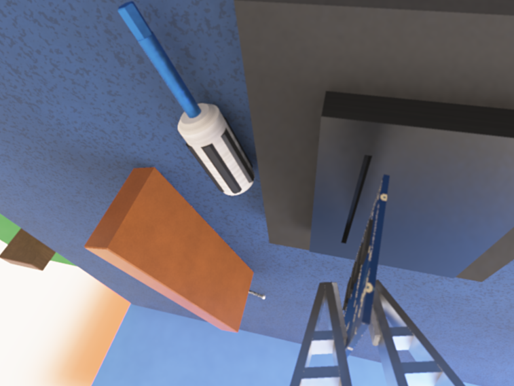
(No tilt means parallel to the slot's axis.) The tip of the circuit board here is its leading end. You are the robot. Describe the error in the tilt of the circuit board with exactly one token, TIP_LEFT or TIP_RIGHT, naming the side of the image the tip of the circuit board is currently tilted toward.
TIP_RIGHT
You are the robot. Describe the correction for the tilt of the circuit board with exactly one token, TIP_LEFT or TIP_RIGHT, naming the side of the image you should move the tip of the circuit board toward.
TIP_LEFT
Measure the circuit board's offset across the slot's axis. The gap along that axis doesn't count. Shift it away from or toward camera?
Away
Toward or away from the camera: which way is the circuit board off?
Toward the camera
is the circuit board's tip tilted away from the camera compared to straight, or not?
yes
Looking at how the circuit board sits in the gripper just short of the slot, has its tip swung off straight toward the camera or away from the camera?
Its tip has swung 3° away from the camera.
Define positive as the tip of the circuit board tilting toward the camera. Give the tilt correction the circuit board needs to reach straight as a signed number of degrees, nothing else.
3
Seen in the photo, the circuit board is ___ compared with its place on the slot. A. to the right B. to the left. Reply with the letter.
A
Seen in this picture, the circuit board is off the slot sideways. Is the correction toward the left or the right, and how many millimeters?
Toward the left, 5.3 mm
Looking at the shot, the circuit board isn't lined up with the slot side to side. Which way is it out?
Right
